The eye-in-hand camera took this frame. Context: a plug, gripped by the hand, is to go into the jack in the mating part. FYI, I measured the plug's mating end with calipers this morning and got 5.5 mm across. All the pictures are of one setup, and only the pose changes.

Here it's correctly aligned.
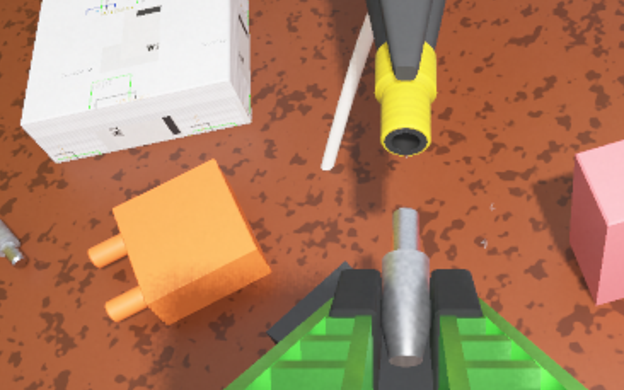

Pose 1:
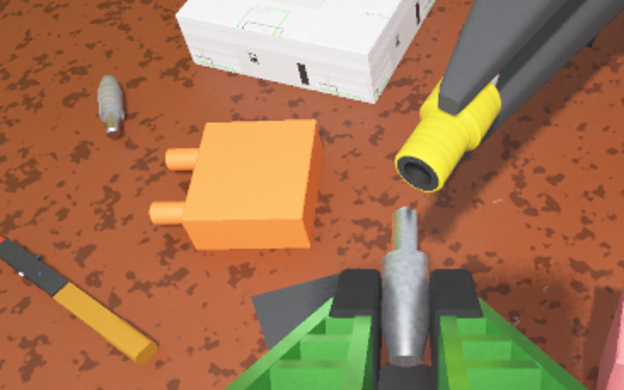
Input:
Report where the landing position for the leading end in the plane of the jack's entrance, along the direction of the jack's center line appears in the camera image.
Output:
(414, 198)
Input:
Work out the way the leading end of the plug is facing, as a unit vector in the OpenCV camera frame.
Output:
[0.00, -0.90, 0.43]

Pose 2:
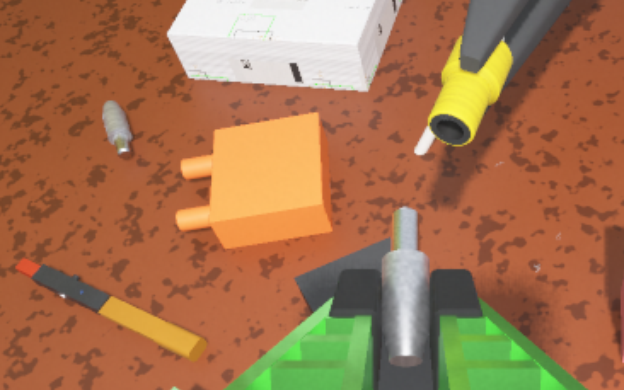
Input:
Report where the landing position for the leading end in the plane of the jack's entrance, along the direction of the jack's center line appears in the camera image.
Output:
(443, 127)
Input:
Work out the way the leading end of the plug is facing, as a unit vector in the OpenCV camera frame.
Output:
[0.00, -0.90, 0.43]

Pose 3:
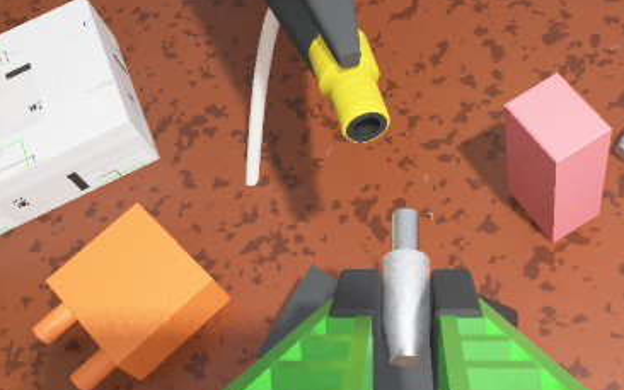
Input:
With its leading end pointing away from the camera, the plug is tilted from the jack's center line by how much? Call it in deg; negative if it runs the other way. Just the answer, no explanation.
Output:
3.8
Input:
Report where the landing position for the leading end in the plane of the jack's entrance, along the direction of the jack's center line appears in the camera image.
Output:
(373, 125)
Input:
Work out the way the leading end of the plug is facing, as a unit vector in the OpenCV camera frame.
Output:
[0.00, -0.90, 0.43]
